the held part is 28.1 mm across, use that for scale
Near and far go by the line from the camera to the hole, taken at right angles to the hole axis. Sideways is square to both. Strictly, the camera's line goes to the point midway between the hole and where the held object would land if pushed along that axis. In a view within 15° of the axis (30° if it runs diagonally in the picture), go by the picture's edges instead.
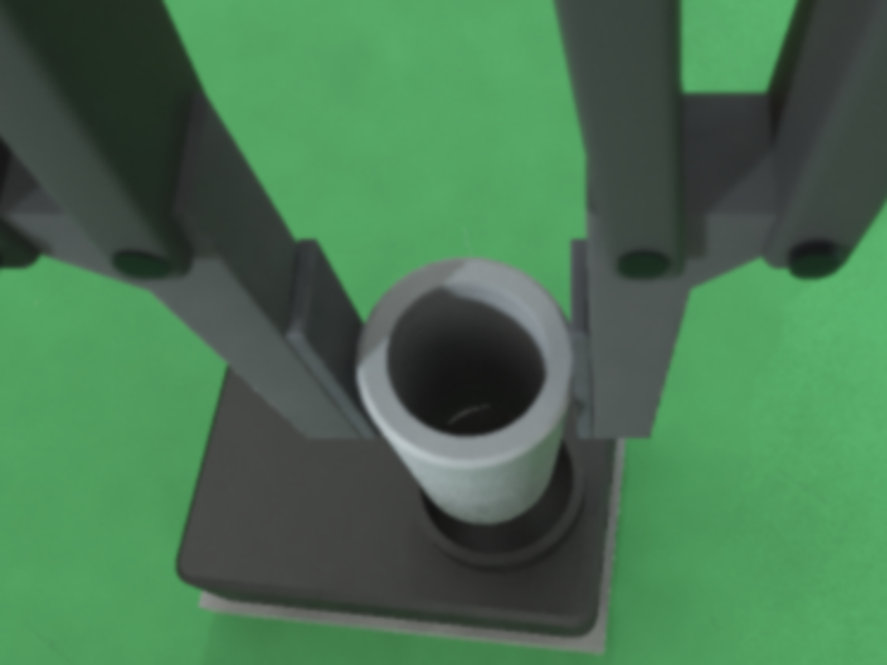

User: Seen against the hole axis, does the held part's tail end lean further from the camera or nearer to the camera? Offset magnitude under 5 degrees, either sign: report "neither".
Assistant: nearer

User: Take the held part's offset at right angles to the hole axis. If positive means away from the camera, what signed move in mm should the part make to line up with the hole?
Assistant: -1 mm

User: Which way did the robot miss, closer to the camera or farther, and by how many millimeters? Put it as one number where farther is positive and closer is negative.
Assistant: +1 mm

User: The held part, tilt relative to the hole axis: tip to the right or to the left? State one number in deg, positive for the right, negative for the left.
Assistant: -2
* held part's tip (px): (485, 455)
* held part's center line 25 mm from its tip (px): (481, 432)
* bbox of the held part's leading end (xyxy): [416, 389, 553, 523]
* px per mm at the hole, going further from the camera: 4.3
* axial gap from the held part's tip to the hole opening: 13 mm
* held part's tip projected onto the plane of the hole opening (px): (493, 473)
